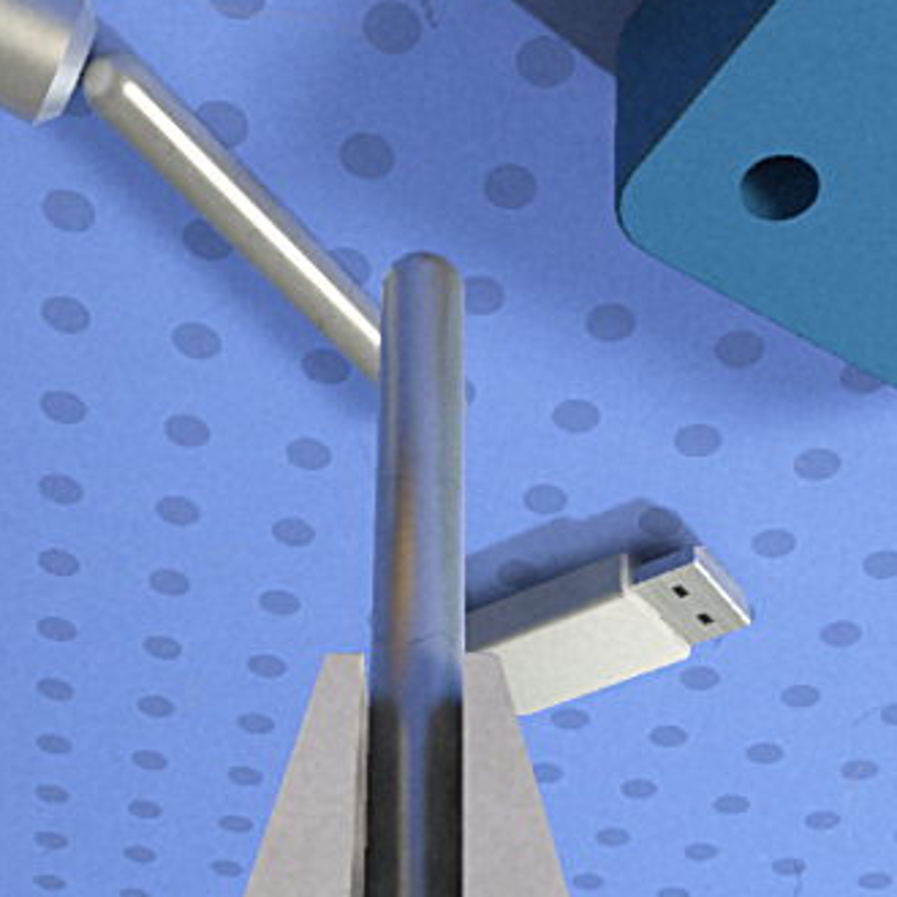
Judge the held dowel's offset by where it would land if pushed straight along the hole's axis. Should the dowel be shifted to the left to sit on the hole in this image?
No

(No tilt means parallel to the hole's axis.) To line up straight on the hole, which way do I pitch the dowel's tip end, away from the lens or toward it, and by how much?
Away from the lens, 11°

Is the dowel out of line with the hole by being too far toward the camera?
Yes

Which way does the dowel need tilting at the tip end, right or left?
Right
